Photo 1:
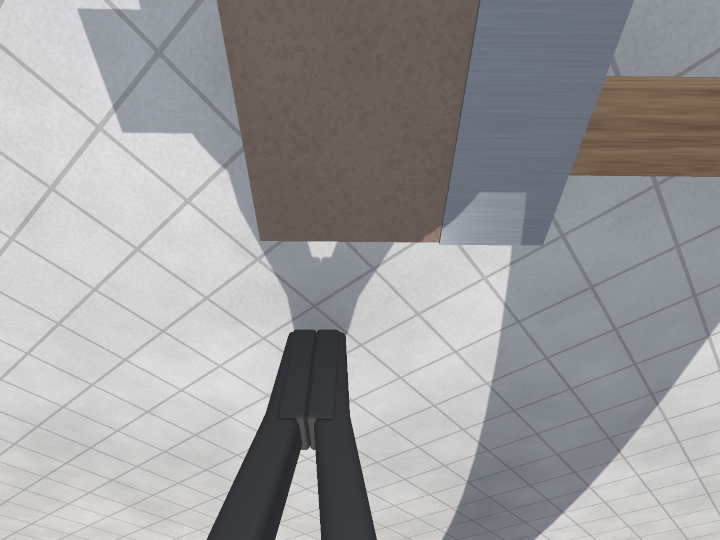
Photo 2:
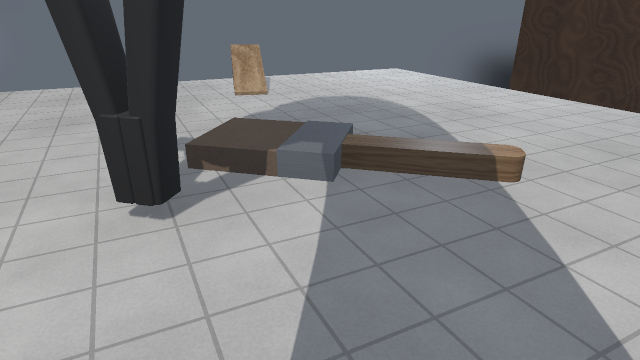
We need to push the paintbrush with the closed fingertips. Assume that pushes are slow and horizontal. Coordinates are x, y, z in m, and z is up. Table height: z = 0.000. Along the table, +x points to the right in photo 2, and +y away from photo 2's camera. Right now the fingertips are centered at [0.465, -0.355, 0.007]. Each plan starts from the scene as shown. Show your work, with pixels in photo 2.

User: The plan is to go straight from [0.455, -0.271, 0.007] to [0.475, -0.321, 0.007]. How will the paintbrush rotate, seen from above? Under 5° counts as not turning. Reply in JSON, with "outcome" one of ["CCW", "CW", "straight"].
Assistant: Center of mass: [325, 148]
Path: [190, 131] to [201, 163]
Looking along the push, its line passes 0.061 m right of the center of mass.
Pushing on the right turns it counterclockwise.
Answer: {"outcome": "CCW"}

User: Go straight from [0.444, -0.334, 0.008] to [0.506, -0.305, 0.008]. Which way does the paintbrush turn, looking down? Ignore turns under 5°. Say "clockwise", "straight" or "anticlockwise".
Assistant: Center of mass: [325, 148]
Path: [116, 171] to [275, 150]
Looking along the push, its line passes 0.001 m left of the center of mass.
The fingertip meets that side 52° from head-on, so it slides along it, and the force ends up left of the center of mass.
That turns it clockwise.
Answer: clockwise
